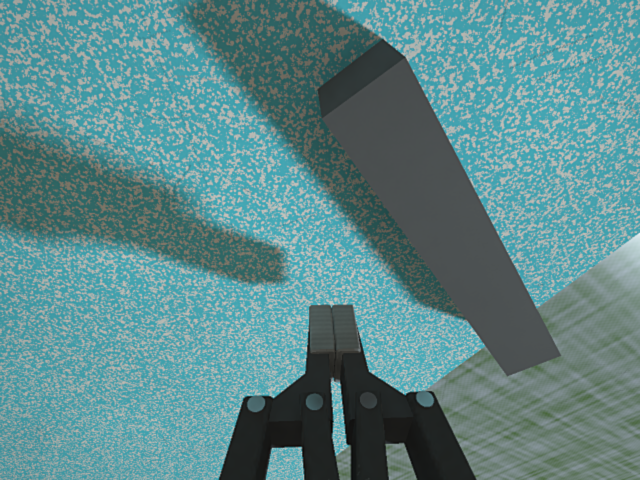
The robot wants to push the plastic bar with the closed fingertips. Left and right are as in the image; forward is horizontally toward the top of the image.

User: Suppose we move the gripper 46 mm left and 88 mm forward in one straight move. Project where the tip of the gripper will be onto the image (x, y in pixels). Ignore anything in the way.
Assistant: [121, 47]

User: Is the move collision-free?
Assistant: Yes

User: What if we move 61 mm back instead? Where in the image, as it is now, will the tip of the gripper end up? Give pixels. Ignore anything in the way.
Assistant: [328, 410]

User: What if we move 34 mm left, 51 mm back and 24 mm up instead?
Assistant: [243, 462]

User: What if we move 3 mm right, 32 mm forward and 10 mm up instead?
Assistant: [344, 273]
